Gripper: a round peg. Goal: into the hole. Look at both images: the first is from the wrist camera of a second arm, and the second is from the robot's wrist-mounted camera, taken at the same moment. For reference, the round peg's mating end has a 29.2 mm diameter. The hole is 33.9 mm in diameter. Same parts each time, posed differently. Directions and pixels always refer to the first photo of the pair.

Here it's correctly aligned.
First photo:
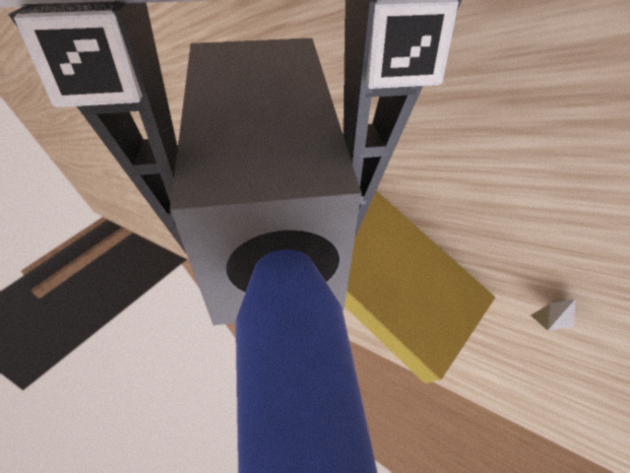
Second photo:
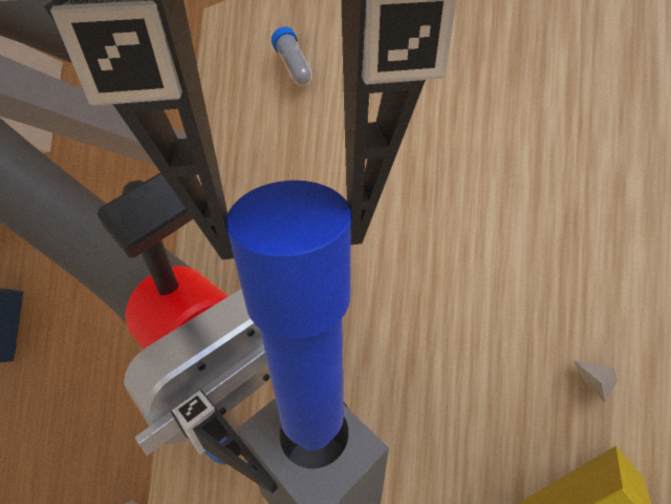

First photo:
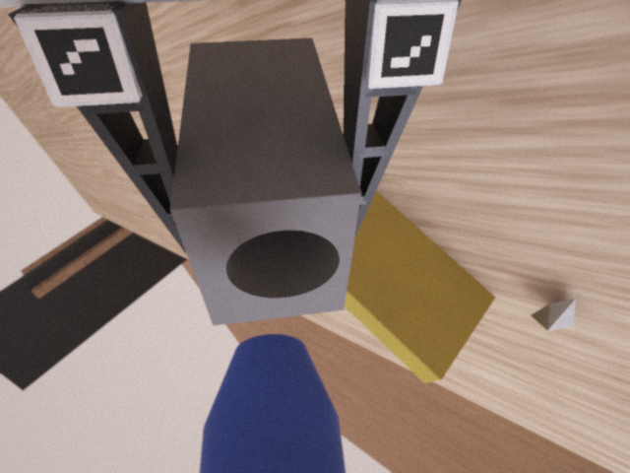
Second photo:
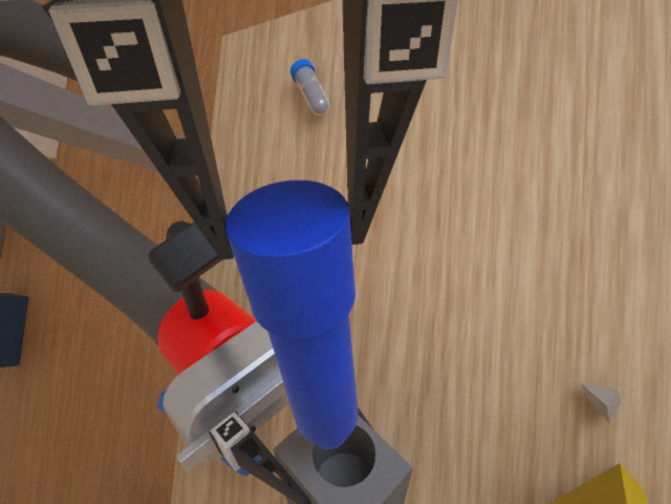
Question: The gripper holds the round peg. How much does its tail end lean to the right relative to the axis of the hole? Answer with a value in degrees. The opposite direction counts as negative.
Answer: -3
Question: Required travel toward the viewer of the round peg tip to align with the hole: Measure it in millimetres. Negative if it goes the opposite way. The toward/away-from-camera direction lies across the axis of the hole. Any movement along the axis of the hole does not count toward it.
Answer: -4
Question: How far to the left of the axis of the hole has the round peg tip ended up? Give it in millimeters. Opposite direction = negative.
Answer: 6
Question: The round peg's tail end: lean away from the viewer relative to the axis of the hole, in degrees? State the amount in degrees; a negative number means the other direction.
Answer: -2
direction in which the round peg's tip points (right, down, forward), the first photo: [-0.10, -0.74, 0.67]

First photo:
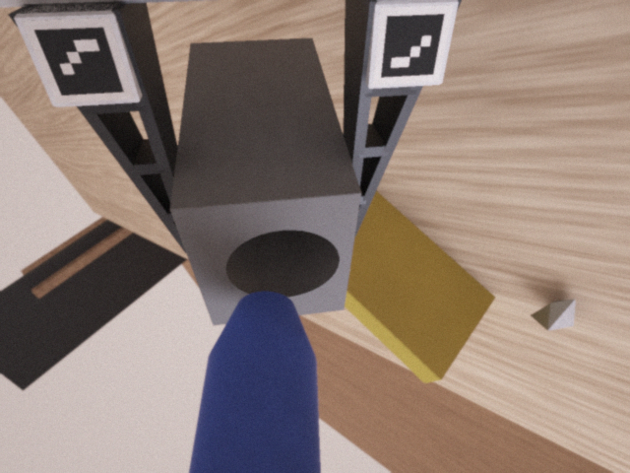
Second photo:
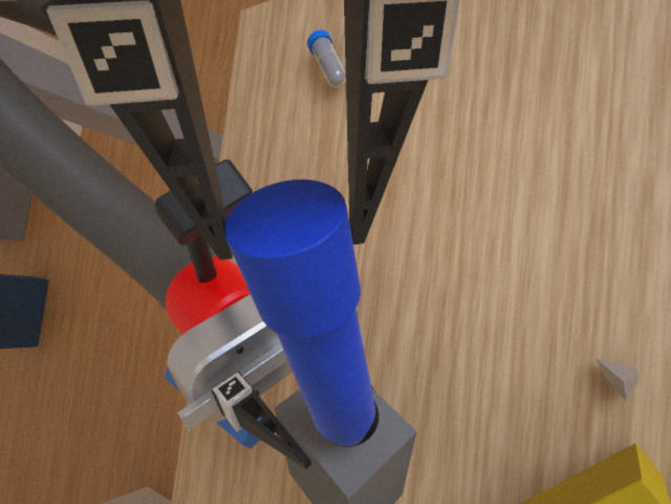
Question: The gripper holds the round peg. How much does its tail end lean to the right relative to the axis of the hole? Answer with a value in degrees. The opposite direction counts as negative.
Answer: -6
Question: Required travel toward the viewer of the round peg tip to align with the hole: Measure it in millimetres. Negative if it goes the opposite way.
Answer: 9
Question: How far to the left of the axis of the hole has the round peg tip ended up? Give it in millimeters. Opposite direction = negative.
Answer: 6
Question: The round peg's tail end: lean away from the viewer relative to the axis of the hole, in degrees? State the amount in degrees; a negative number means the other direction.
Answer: -5
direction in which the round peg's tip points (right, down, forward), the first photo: [-0.03, -0.71, 0.70]
